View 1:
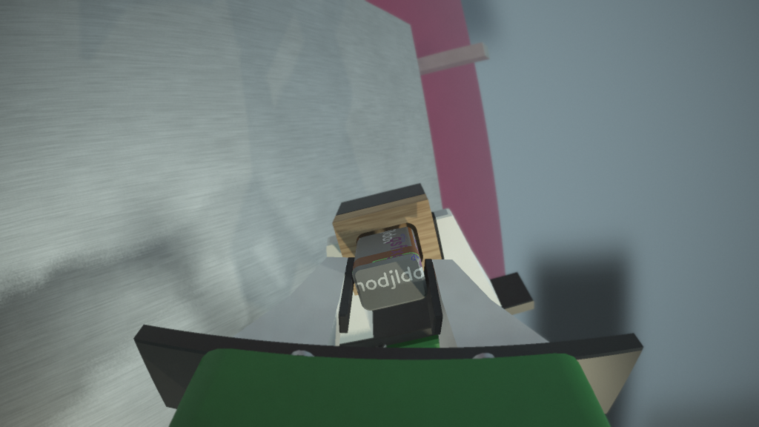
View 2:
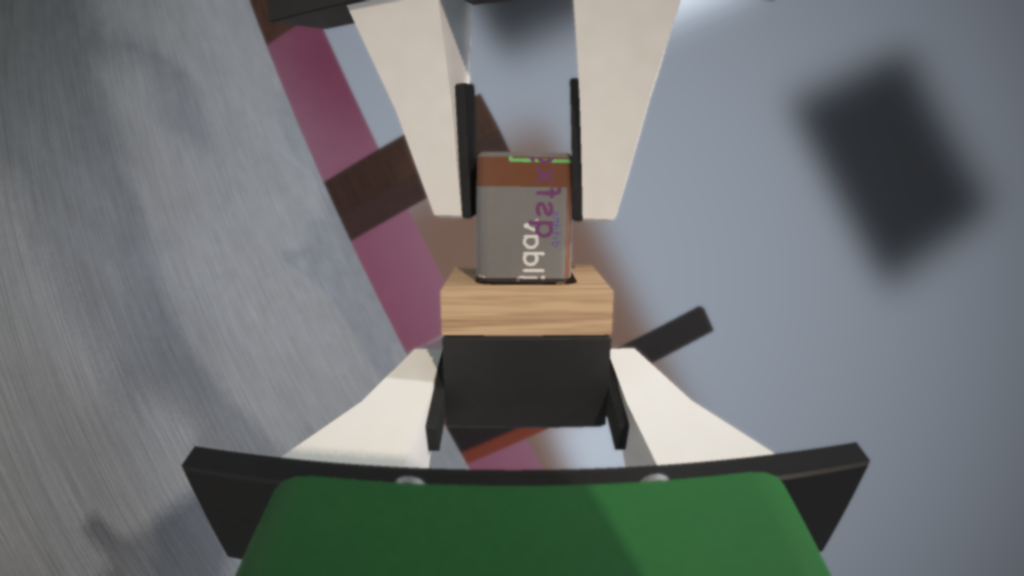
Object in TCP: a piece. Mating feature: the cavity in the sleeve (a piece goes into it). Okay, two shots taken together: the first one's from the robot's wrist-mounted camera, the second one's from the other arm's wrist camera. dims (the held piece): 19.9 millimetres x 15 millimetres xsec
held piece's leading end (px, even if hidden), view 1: [388, 250]
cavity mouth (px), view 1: [390, 250]
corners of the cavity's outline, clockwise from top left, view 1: [353, 235], [414, 220], [425, 264], [366, 277]
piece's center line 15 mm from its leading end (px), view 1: [389, 268]
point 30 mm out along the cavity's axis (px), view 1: [391, 289]
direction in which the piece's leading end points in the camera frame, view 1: [0.00, -0.26, 0.97]
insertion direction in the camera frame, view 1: [0.01, -0.26, 0.97]
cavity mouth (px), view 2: [525, 276]
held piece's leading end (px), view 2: [523, 275]
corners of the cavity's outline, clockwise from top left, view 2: [479, 269], [570, 269], [579, 284], [473, 284]
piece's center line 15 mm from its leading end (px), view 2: [524, 207]
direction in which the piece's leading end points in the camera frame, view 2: [-0.01, 0.98, 0.21]
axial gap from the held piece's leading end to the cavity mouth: 0.3 mm
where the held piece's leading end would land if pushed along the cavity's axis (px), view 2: [523, 276]
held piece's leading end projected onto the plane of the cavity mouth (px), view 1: [388, 250]

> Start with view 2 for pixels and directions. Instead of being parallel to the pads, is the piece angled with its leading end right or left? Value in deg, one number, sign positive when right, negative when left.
-0.6

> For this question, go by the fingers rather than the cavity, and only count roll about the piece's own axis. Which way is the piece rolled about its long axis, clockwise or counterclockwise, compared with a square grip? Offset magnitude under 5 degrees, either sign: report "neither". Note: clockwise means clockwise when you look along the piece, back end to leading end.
counterclockwise

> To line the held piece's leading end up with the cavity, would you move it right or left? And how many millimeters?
0.5 mm right
